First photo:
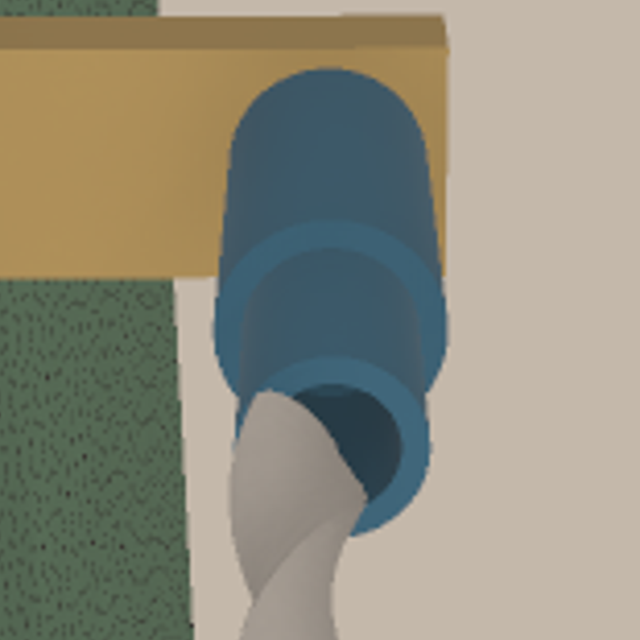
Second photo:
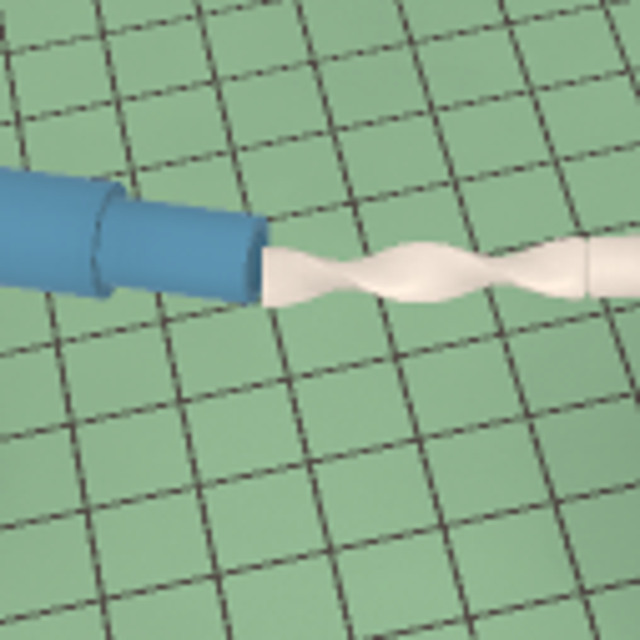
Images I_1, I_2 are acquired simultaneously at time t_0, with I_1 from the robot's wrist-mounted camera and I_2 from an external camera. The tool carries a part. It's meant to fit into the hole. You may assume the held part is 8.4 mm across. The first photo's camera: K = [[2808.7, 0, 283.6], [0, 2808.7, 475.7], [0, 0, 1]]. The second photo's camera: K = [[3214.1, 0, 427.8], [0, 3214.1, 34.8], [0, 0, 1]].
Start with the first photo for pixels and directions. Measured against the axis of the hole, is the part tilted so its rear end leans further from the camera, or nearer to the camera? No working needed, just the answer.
Further
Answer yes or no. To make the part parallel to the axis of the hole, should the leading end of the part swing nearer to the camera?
No
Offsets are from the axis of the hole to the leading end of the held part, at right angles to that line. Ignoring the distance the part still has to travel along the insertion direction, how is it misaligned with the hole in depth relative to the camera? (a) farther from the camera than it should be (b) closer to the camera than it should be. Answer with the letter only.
b
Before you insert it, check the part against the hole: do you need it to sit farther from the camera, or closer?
Farther
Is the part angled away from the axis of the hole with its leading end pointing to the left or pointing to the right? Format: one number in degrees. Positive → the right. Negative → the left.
-1
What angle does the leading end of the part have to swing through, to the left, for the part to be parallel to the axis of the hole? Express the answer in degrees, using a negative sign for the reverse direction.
-1
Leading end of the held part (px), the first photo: (297, 438)
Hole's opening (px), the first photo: (332, 449)
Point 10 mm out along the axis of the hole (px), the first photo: (333, 514)
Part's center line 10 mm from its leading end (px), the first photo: (298, 533)
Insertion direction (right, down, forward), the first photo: [0.01, -0.40, 0.92]
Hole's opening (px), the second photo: (257, 260)
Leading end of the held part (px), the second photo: (263, 277)
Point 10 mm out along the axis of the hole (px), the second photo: (328, 269)
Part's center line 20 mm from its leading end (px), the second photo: (409, 273)
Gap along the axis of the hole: 0.8 mm
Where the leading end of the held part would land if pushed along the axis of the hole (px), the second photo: (257, 276)
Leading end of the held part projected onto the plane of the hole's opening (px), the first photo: (297, 433)
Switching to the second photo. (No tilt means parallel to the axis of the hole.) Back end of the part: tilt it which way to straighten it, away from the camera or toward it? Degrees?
Toward the camera, 7°
